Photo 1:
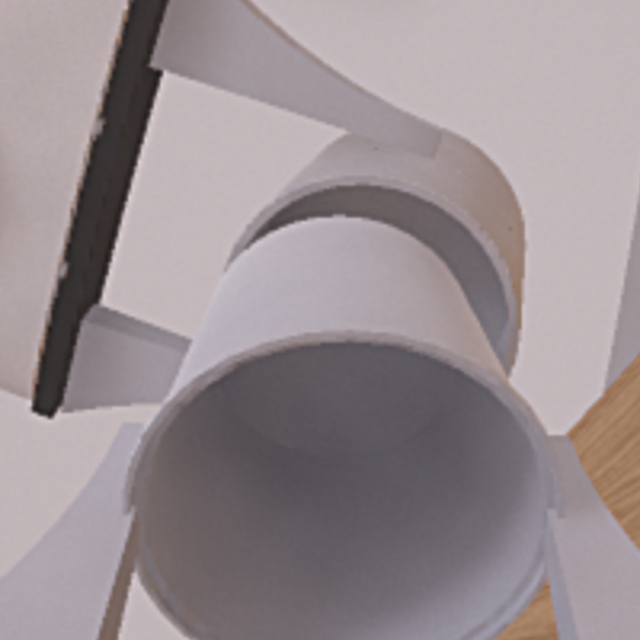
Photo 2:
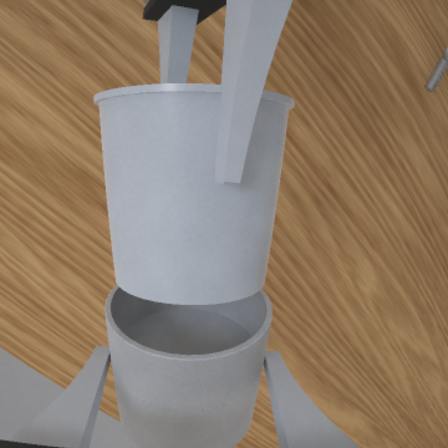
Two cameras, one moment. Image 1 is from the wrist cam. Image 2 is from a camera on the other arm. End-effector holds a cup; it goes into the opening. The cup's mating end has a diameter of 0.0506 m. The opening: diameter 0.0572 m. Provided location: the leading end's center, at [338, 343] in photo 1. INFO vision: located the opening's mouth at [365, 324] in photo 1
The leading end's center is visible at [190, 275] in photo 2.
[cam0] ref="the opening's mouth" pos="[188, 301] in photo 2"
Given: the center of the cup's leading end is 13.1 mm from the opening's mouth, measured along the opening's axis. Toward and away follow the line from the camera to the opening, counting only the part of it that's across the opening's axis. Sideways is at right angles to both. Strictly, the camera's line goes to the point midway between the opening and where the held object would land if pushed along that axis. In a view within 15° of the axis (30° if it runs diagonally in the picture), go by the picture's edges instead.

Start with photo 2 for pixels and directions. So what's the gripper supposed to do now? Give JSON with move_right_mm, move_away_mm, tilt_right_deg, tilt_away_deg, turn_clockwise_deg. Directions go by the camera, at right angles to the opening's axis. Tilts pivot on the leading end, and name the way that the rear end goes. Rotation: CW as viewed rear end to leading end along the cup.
{"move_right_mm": -0.2, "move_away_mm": 3.3, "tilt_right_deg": 0, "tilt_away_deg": -12, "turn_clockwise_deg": 0}
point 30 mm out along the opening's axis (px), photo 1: [337, 386]
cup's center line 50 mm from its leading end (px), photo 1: [343, 495]
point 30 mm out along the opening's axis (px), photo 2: [191, 226]
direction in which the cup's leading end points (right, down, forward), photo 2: [-0.02, 0.93, 0.38]
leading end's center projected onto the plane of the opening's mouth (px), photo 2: [189, 307]
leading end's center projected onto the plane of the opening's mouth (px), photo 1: [350, 319]
